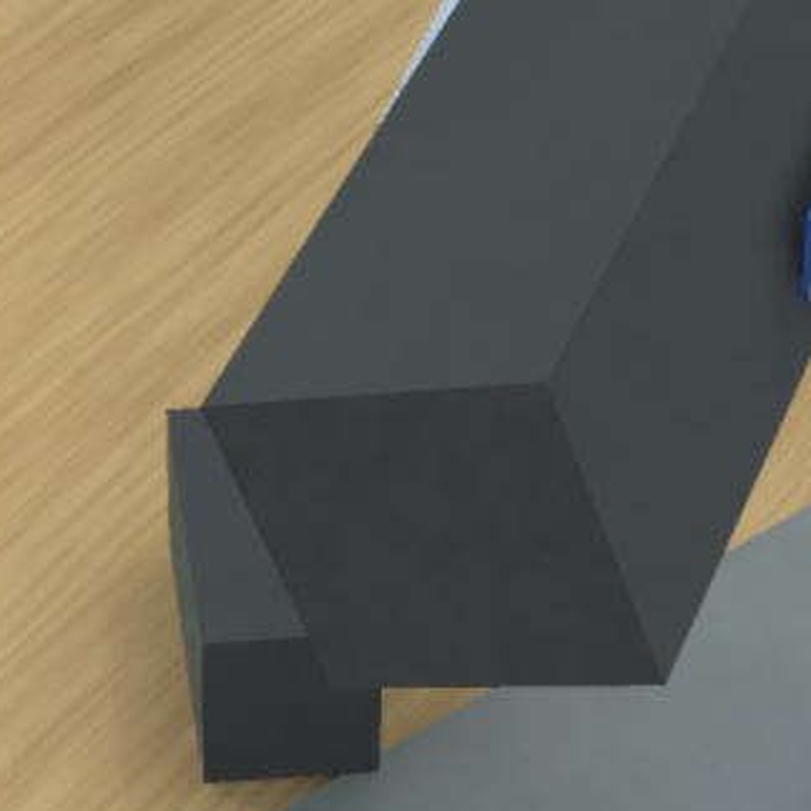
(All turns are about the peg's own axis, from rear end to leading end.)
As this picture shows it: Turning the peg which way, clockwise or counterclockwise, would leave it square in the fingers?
clockwise
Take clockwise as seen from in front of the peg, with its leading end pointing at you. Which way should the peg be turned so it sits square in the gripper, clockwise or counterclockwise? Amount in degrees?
clockwise, 19.7°
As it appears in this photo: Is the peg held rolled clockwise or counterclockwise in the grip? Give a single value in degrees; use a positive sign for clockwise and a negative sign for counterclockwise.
-19.7
